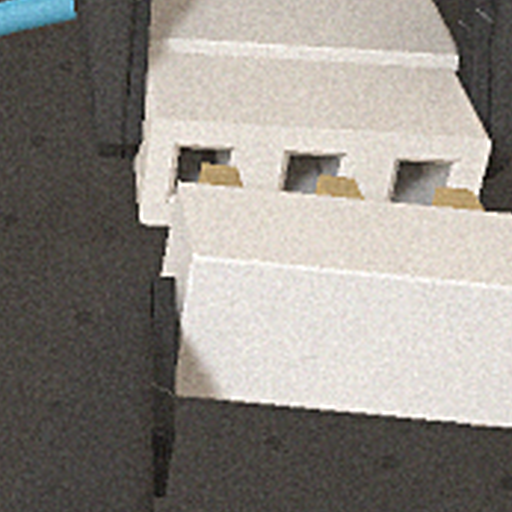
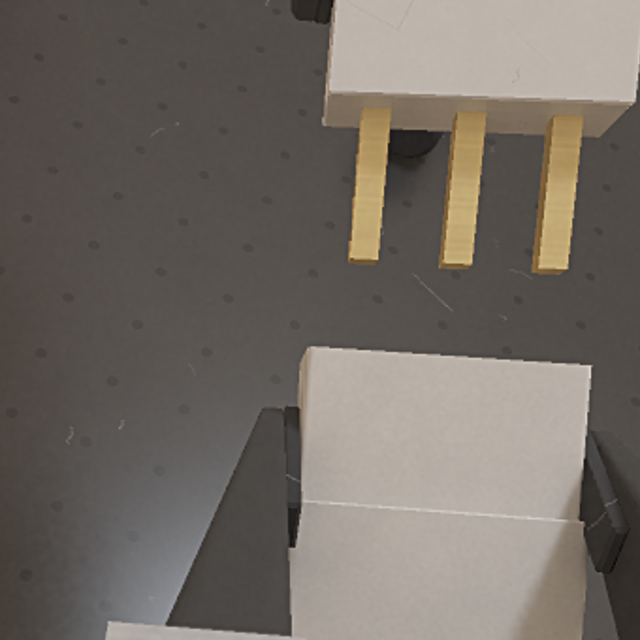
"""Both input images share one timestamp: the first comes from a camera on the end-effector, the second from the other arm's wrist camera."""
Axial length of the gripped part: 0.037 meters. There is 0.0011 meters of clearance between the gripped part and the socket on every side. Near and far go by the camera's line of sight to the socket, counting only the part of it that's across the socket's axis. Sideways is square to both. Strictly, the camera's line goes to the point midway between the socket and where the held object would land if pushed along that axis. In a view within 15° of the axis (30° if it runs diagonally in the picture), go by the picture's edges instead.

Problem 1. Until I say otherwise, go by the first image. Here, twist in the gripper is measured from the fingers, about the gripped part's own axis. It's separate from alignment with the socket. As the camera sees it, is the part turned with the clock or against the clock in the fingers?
with
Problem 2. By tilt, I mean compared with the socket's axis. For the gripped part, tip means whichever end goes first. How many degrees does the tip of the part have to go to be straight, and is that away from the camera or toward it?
4°, toward the camera
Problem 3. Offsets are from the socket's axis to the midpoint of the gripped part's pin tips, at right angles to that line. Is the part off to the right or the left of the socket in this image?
The right
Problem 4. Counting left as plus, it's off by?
-1.8 mm
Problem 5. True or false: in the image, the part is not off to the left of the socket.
True
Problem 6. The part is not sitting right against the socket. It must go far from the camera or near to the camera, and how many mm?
Far from the camera, by 4.1 mm.
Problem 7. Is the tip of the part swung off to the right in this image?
No.
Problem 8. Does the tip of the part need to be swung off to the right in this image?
Yes.
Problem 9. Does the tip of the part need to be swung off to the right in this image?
Yes.
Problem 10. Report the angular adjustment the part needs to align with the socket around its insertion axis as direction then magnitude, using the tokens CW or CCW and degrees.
CCW 2
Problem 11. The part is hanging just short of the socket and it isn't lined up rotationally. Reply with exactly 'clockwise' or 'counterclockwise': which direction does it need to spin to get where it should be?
counterclockwise
